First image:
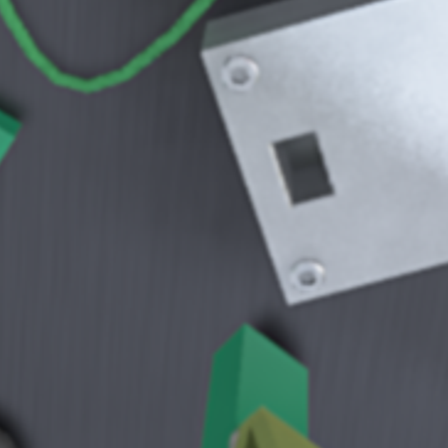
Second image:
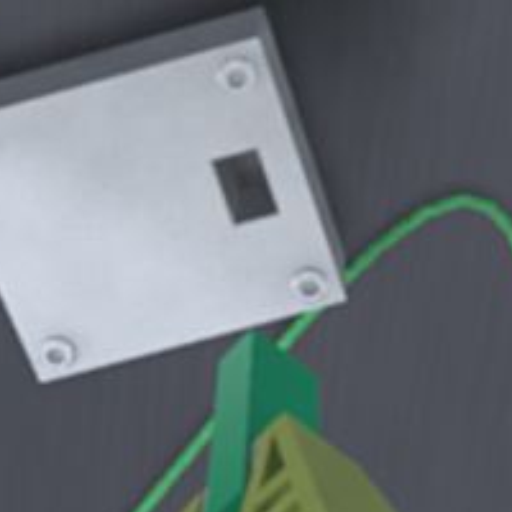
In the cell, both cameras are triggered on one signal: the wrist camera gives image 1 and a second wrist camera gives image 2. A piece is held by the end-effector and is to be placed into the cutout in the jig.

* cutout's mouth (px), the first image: [303, 170]
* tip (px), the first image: [261, 362]
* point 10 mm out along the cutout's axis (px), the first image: [303, 192]
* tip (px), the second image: [269, 368]
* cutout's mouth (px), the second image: [245, 188]
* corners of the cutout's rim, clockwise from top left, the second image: [211, 162], [256, 149], [279, 214], [234, 226]
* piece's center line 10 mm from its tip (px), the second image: [267, 408]
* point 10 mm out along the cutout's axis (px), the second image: [242, 212]
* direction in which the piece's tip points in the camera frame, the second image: [-0.08, -0.39, 0.92]
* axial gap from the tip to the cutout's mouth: 64.0 mm
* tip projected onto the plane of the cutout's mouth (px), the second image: [281, 178]
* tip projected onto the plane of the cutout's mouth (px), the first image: [268, 180]
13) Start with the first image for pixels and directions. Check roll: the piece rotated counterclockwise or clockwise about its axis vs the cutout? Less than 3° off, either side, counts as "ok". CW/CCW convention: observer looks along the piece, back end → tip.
counterclockwise
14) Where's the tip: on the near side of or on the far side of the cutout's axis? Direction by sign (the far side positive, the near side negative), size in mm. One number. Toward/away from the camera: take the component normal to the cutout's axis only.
2.1
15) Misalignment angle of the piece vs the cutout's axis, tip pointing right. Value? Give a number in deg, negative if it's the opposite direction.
1
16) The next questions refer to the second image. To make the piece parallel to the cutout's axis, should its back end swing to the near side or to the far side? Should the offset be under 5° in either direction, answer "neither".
neither
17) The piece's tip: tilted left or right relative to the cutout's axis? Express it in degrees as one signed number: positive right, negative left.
-1
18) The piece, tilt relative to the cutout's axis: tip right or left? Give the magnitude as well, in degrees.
1° left
